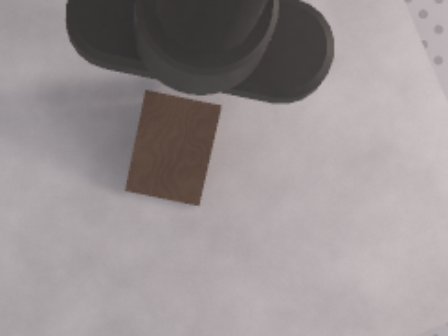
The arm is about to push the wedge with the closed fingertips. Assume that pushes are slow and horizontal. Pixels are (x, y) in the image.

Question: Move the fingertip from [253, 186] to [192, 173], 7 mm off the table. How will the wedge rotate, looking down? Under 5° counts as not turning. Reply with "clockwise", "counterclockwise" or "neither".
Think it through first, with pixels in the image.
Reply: In the image, it goes mostly left.
The center of mass is at [174, 137].
The push's line passes below the center of mass.
Pushing left, below the center of mass, turns it clockwise.
Answer: clockwise
